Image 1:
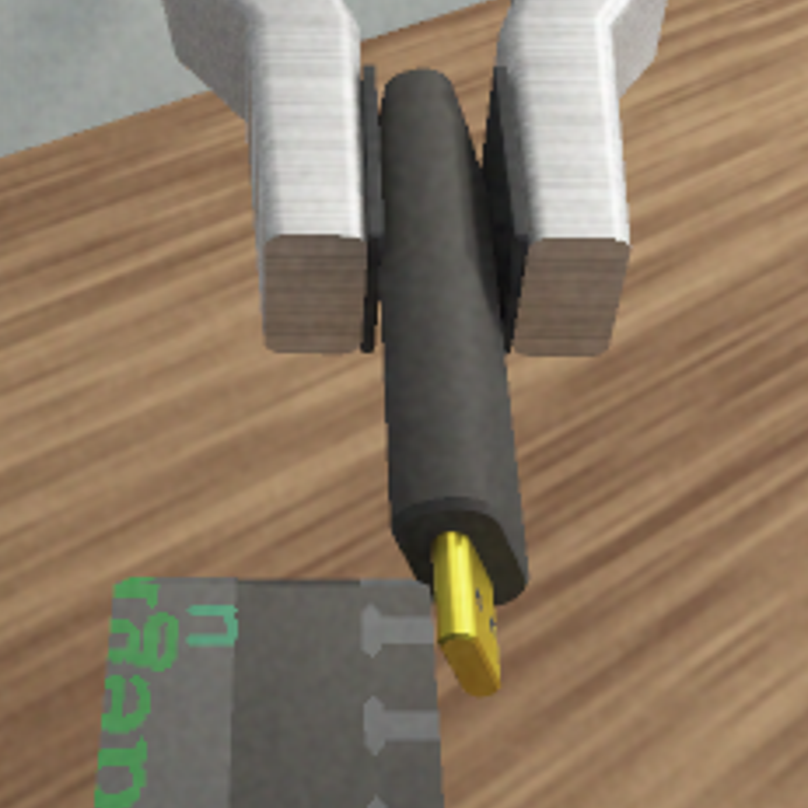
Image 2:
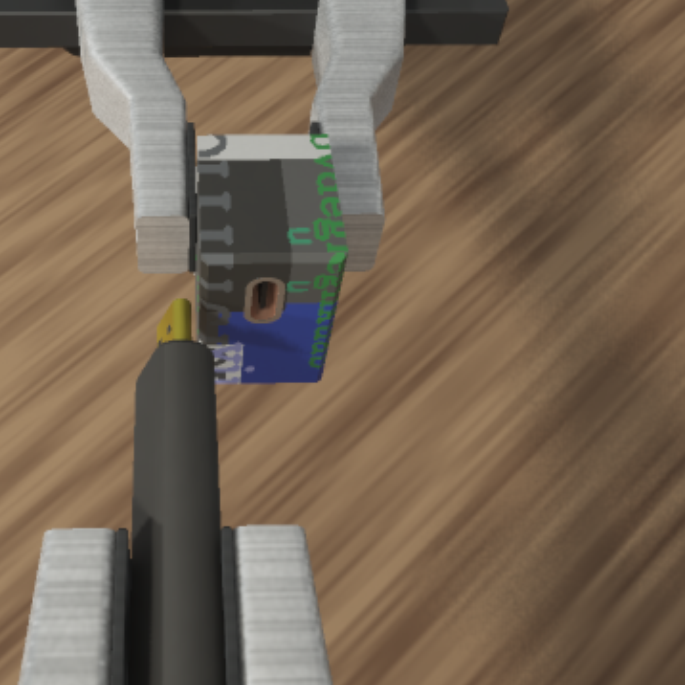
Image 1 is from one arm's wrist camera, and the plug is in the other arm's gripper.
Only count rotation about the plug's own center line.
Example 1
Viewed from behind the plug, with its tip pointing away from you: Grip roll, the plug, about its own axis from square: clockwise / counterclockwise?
Clockwise
